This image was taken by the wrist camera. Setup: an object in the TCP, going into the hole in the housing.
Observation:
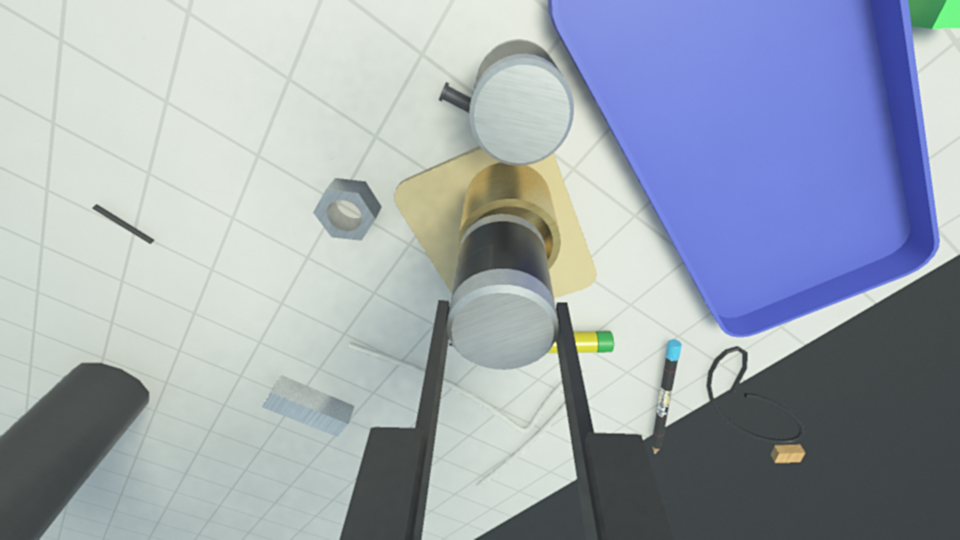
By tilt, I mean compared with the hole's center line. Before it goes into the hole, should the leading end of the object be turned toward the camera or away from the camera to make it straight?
toward
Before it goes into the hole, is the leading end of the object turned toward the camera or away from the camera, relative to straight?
away
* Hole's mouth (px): (509, 245)
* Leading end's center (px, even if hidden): (502, 250)
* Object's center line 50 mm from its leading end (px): (502, 314)
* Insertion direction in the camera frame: [0.04, -0.58, 0.82]
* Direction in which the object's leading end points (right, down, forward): [0.04, -0.55, 0.84]
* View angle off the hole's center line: 32°
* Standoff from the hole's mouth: 4.5 mm
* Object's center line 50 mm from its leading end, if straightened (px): (503, 318)
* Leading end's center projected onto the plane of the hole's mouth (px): (502, 246)
